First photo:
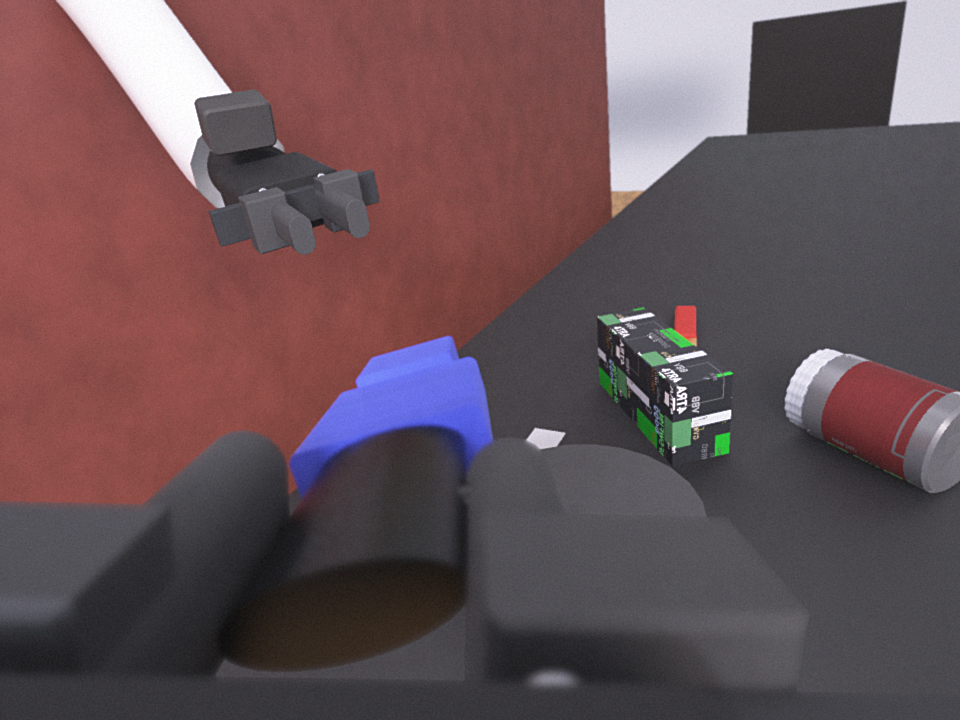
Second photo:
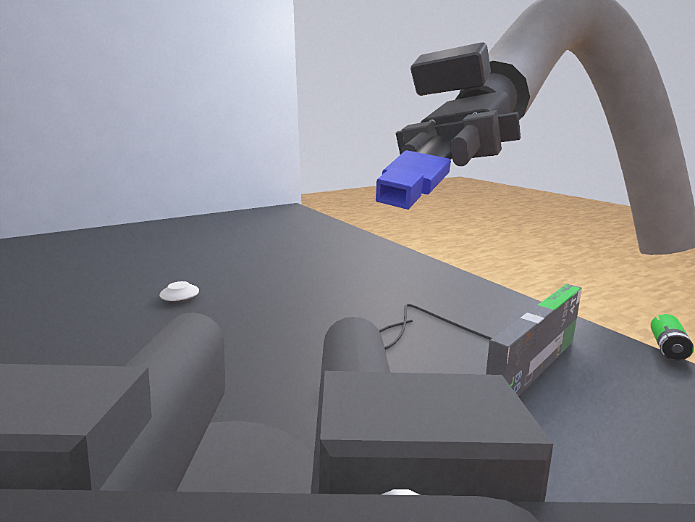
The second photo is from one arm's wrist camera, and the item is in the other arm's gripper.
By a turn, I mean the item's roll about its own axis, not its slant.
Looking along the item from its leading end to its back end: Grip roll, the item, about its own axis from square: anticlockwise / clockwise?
Clockwise
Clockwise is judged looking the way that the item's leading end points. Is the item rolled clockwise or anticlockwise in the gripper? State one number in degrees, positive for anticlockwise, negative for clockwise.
17.9
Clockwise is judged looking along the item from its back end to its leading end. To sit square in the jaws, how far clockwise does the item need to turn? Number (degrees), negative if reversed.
17.9
